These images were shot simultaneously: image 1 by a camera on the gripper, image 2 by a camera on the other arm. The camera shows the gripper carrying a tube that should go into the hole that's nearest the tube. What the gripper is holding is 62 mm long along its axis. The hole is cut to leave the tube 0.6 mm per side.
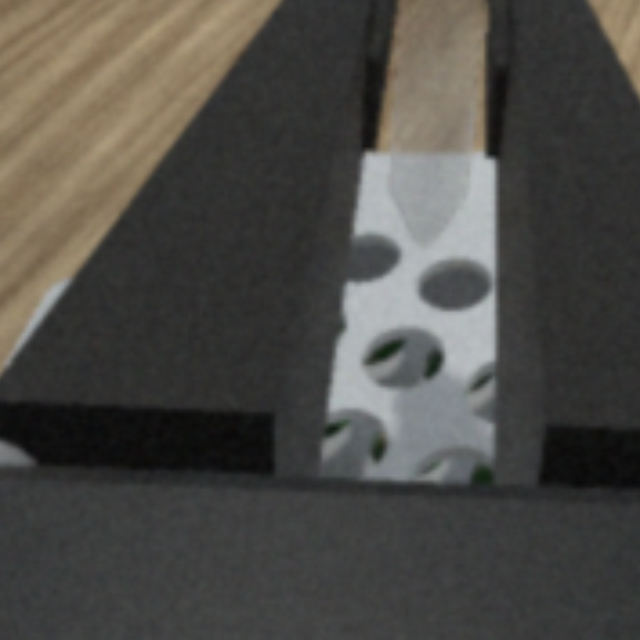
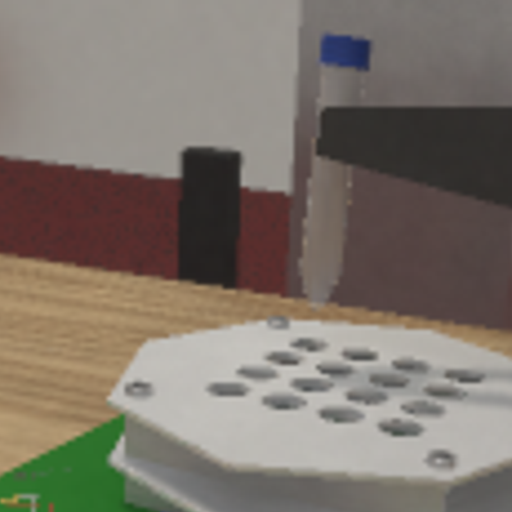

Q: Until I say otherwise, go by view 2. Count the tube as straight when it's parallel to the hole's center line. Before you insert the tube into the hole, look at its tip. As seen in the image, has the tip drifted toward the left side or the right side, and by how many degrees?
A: The left side, 3.1 degrees

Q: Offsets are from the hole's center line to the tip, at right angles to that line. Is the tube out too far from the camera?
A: Yes

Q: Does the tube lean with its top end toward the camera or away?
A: away

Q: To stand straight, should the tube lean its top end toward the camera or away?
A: toward

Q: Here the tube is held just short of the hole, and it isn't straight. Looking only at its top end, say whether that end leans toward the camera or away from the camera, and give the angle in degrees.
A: Away from the camera, 6.6°
